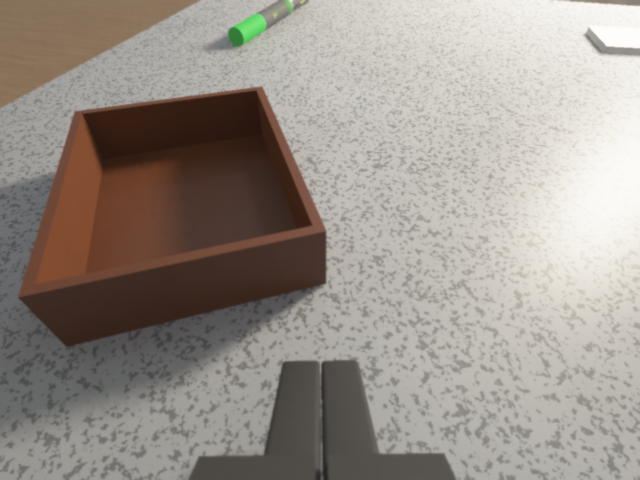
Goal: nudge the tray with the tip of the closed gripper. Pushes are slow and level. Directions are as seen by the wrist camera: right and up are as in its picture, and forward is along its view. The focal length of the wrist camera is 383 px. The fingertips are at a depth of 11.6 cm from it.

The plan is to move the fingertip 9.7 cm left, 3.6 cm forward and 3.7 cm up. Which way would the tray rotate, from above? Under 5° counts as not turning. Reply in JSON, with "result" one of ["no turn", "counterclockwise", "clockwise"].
{"result": "clockwise"}
